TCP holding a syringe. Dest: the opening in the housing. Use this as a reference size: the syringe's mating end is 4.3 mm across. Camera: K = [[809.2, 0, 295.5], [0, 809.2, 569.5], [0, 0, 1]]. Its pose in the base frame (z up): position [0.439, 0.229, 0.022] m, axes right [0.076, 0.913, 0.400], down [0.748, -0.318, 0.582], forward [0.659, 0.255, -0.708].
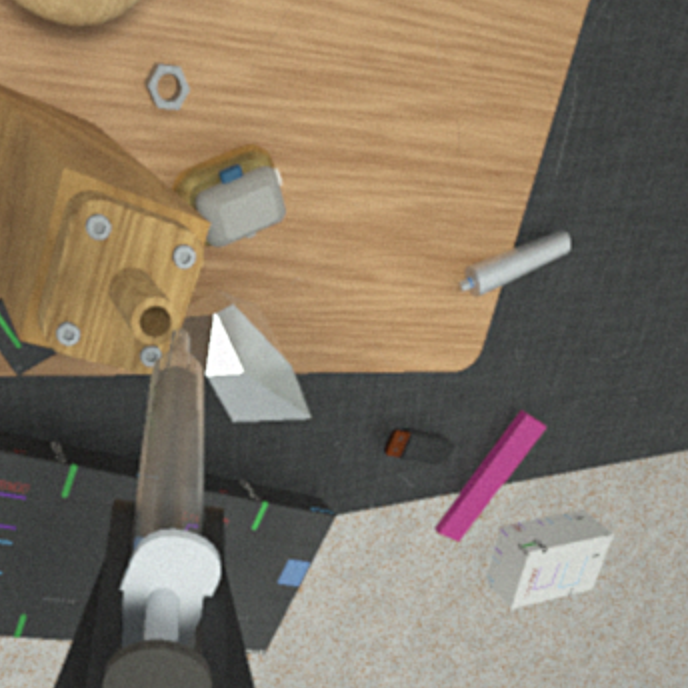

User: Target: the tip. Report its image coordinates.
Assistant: (180, 336)
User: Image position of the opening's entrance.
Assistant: (155, 321)
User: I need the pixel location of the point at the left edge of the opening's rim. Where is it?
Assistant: (139, 324)
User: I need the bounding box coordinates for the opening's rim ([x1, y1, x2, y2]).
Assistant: [139, 305, 171, 337]
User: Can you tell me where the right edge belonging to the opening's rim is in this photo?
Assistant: (171, 319)
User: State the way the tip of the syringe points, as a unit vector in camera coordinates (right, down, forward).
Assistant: [-0.09, -0.60, 0.80]
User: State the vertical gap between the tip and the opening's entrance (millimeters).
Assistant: 9.3
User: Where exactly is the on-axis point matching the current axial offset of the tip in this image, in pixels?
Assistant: (167, 338)
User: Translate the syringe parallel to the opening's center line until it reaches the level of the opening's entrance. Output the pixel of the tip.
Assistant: (167, 320)
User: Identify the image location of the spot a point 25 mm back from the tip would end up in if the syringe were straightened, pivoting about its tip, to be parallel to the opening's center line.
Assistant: (220, 387)
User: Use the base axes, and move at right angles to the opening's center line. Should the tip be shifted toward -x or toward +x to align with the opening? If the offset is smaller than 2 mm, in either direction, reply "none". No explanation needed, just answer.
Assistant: none
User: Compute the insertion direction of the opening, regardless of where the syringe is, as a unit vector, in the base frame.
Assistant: [0.00, 0.00, -1.00]
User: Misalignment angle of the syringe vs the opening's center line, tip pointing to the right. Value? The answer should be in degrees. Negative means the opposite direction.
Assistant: +18.4
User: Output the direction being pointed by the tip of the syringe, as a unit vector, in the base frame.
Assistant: [0.07, 0.31, -0.95]
